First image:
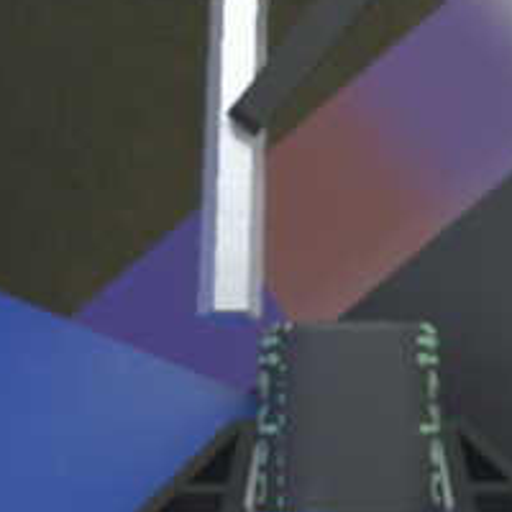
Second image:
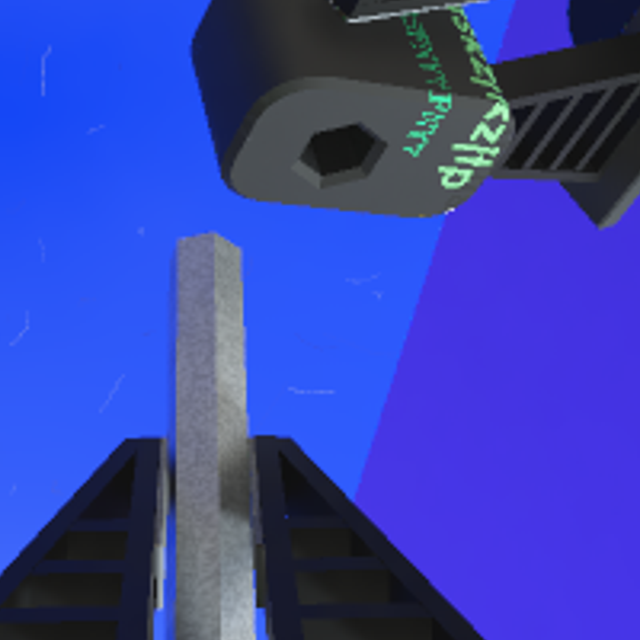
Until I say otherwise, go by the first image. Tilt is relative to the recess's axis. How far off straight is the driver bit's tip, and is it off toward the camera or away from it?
11°, toward the camera

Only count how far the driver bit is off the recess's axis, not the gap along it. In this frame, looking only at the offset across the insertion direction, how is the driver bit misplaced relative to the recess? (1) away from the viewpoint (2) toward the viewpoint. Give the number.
1

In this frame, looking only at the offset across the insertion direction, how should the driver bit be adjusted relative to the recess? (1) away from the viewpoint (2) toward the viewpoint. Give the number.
2

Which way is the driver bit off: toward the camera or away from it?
Away from the camera, 13.6 mm.

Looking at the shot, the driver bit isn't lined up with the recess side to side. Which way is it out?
Left

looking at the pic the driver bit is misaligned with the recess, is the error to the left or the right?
to the left
